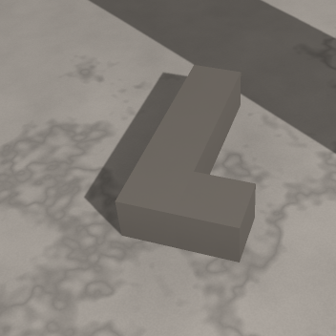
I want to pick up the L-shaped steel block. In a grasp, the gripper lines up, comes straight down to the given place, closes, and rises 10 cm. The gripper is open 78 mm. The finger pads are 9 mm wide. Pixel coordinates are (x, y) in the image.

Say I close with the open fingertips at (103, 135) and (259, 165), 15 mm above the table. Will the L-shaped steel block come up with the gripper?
Yes
